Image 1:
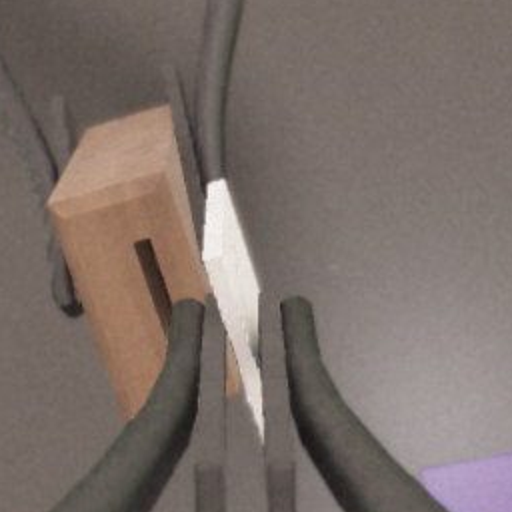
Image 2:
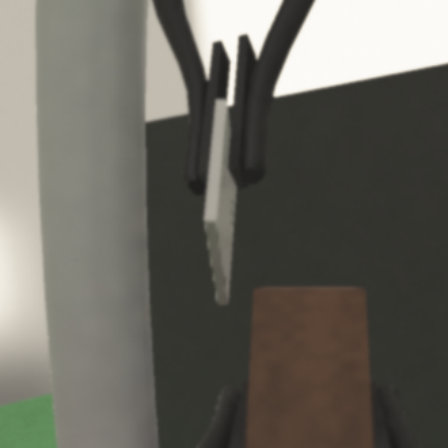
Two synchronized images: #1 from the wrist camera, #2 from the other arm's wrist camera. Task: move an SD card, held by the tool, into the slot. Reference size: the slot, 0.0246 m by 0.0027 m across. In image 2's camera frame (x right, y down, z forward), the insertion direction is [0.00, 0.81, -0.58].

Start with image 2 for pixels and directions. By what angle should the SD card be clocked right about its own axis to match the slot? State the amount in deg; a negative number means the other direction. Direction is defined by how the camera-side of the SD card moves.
0
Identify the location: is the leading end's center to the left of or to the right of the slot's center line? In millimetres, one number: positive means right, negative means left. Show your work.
Leading end at (216, 265), slot at (293, 349)
Gap along the axis ≈ 12.8 mm
Pushed straight in, it lands at (212, 322)
Its miss has a component of 82.8 px left
Scale that way ≈ 5.6 px/mm
Offset = 82.8 / 5.6 = 14.8 mm
Answer: -14.8
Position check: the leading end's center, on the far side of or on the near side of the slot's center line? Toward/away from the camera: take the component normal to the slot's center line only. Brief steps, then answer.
Image 2: leading end at (216, 265), slot at (293, 349)
Image 1: leading end at (242, 263), slot at (167, 315)
Let g be the gap along the axis, d the offset away from image 2's camera, and s the offset to the right in image 2
s ≈ -14.8 mm
In image 2 it looks 15.3 mm out along the axis: 0.83 g - 0.56 d - 0.03 s = 15.3
In image 1 it looks -8.4 mm out along the axis: 0.36 g + 0.81 d + 0.47 s = -8.4
Solving: g = 12.8 mm, d = -7.5 mm
Answer: near side
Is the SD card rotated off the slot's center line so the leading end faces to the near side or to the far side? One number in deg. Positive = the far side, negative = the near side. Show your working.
Leading end at (216, 265)
30 mm back along its center line: (226, 152)
If it were straight, that would be at (226, 152)
The difference has a component of 0.0 px to the near side
At about 3.66 px/mm, that's 0.0 / 3.66 = 0.0 mm
Its tail end leans asin(0.0 / 30) = 0° that way
Answer: 0
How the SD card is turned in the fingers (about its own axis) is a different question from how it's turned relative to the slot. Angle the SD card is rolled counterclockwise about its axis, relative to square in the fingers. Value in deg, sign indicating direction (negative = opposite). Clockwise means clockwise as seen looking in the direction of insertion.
16
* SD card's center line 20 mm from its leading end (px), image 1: (243, 316)
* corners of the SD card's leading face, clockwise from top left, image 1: (208, 183), (223, 179), (274, 340), (260, 344)
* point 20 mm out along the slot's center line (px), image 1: (159, 370)
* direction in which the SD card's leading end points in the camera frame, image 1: [0.00, -0.27, 0.96]
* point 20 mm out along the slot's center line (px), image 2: (294, 265)
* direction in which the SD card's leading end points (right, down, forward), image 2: [0.00, 0.81, -0.58]
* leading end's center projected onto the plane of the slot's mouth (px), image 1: (241, 235)
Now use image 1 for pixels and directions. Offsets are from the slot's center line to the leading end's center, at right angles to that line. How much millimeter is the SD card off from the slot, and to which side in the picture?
10.0 mm to the right
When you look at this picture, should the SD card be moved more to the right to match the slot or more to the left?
left
